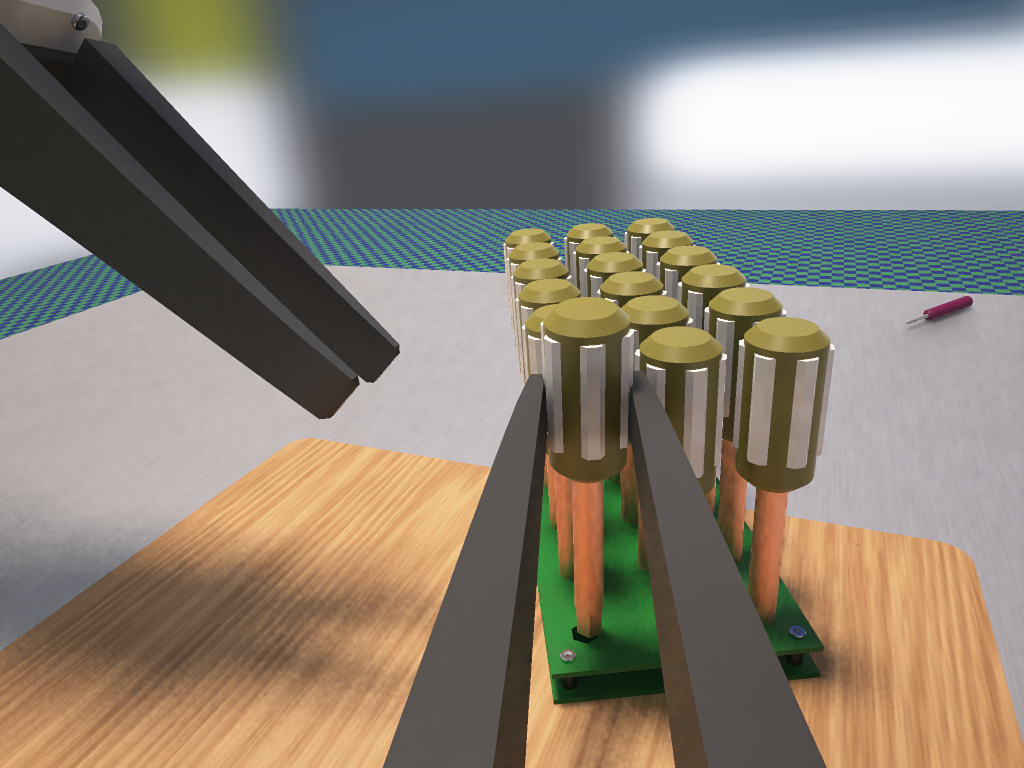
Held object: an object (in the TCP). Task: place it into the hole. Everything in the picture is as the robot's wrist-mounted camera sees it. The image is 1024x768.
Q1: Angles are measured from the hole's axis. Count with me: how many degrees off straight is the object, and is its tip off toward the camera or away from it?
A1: 4 degrees, away from the camera.
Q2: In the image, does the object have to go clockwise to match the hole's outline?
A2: No.
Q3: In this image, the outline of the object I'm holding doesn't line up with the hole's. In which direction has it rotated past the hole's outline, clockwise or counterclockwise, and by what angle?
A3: Clockwise, 8°.
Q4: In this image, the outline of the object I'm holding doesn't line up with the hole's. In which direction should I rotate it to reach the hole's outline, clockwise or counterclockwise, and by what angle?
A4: Counterclockwise, 8°.
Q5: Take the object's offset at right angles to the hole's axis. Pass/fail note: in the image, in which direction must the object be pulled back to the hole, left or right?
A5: Left
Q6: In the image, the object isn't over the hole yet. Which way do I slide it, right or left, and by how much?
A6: Left, 1 mm
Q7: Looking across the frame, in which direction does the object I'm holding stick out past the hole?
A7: To the right.
